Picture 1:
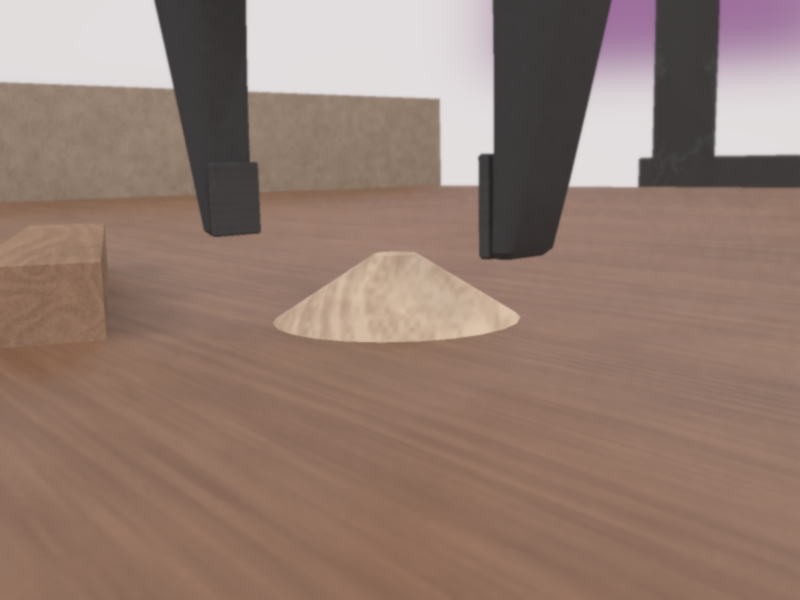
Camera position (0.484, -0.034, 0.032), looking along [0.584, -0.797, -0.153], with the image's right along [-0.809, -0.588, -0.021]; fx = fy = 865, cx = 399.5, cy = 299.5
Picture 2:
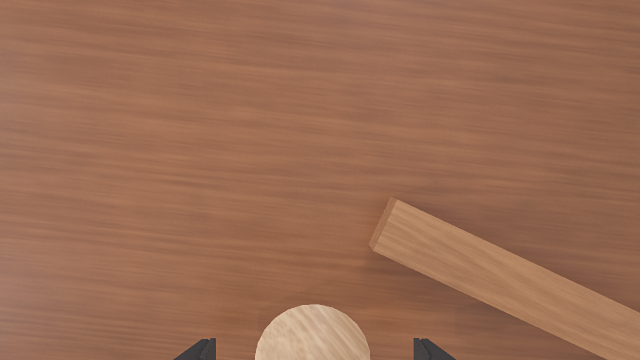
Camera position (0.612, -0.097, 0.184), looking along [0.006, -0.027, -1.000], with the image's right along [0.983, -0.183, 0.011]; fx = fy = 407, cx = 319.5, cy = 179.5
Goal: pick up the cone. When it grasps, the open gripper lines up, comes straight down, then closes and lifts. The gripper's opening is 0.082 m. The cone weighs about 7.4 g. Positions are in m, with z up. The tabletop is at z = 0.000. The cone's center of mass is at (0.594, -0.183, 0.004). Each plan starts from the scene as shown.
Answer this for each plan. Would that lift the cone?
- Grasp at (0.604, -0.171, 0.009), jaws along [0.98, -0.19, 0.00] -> No.
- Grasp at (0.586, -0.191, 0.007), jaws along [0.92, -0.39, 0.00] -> No.
